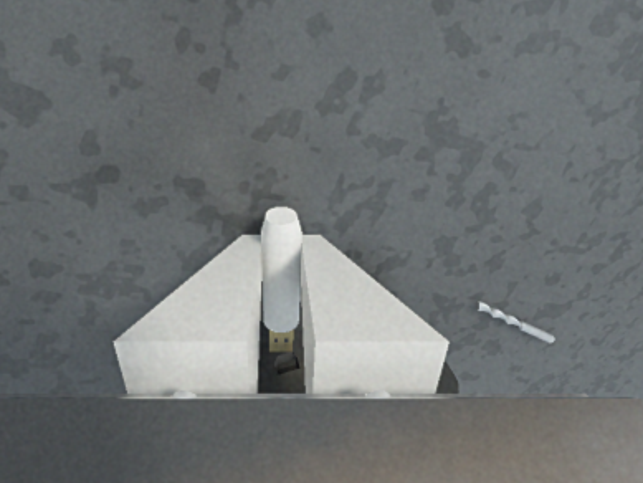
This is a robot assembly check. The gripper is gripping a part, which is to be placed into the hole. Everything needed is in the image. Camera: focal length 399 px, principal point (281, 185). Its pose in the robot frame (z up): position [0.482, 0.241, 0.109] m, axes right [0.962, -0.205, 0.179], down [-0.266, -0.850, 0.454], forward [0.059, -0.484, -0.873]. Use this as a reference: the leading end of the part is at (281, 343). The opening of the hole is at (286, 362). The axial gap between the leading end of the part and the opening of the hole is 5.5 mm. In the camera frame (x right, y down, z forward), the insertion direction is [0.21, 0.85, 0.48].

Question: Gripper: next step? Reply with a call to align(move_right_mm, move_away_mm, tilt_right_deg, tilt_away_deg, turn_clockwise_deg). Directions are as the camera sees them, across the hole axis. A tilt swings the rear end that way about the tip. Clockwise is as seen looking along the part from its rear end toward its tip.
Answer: align(-0.2, -4.0, -12, 1, -10)
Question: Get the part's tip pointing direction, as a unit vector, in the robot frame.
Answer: [-0.21, -0.98, 0.00]
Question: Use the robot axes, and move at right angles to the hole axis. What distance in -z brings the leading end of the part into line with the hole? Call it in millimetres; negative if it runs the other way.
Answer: -4
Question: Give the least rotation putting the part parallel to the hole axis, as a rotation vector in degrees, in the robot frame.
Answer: [0, 0, 12]
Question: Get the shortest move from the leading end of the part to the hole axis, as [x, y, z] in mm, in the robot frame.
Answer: [0.0, 0.0, 4.0]
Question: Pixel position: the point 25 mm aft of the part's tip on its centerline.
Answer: (281, 289)
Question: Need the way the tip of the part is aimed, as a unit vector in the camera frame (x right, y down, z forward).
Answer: [0.00, 0.89, 0.46]
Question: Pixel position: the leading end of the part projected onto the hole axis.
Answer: (283, 352)
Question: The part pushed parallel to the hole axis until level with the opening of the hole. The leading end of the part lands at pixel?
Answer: (284, 353)
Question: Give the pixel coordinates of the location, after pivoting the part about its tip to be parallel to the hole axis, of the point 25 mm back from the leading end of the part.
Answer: (265, 292)
